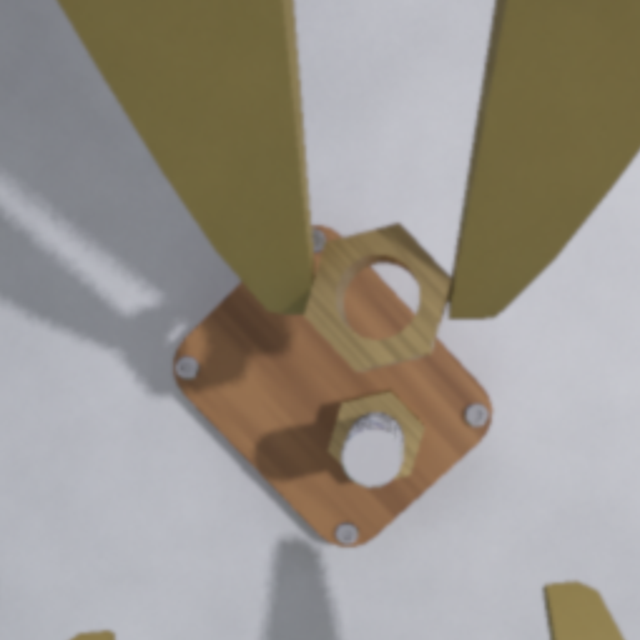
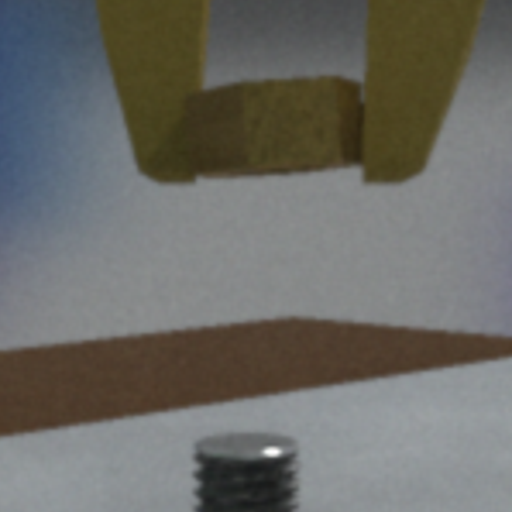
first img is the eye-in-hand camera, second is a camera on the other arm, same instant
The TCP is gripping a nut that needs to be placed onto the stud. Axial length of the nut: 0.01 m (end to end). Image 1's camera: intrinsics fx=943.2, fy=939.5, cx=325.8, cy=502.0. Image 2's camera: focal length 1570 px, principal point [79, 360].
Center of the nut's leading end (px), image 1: [382, 303]
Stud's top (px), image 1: [371, 457]
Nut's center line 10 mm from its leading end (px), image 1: [377, 297]
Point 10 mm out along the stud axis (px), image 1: [369, 464]
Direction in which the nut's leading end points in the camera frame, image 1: [0.13, -0.12, 0.98]
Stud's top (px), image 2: [246, 442]
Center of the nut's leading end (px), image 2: [278, 171]
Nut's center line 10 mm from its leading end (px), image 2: [273, 89]
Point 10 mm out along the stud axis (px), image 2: [245, 350]
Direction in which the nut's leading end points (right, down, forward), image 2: [0.07, 1.00, 0.06]
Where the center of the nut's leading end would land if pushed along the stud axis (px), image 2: [280, 400]
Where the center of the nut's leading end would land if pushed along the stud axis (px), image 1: [385, 307]

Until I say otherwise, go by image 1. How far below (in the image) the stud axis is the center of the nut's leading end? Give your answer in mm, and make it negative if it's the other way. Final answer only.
-28.2

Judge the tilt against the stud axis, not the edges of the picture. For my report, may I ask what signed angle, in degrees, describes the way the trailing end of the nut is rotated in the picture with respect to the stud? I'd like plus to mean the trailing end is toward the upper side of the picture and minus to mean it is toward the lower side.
+4°

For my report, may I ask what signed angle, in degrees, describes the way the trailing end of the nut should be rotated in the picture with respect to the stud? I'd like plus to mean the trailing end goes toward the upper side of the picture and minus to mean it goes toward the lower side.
-4°

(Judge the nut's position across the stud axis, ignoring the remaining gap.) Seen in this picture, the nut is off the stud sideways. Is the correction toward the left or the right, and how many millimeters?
Toward the left, 2.4 mm

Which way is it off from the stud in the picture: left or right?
Right

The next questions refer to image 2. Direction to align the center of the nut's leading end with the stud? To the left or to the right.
Left

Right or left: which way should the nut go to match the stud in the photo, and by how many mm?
Left, 4.0 mm
